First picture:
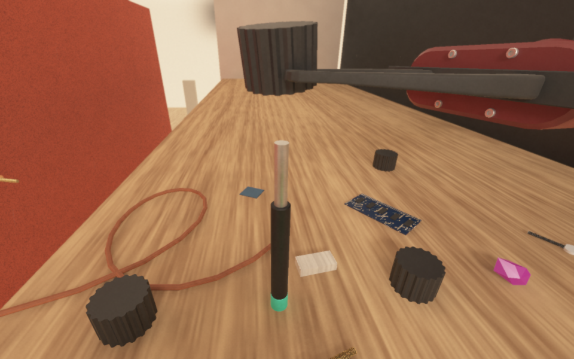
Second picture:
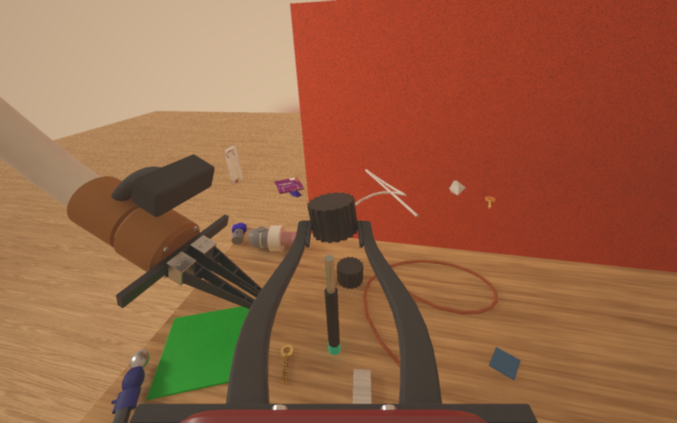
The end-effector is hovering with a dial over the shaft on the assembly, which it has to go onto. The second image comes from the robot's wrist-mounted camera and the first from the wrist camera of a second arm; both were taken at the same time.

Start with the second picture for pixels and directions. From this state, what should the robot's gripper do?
Swing the dial's top 6.0° right and 7.3° towards the camera, pivoting on its leading end. Move the dial 5.6 mm left and 1.5 mm away from the camera. Then guide it straight on.
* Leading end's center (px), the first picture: (281, 84)
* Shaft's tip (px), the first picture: (281, 142)
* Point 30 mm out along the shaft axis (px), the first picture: (282, 73)
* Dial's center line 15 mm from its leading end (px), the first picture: (278, 47)
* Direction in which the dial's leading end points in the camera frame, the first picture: [0.05, 0.82, 0.57]
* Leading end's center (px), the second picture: (335, 231)
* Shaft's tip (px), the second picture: (329, 257)
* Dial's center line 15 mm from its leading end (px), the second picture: (332, 211)
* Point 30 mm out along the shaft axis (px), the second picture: (327, 224)
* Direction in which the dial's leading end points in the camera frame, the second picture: [0.14, 0.91, 0.40]
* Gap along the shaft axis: 25.0 mm
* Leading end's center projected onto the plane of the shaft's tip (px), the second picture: (336, 258)
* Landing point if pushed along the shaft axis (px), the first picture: (280, 138)
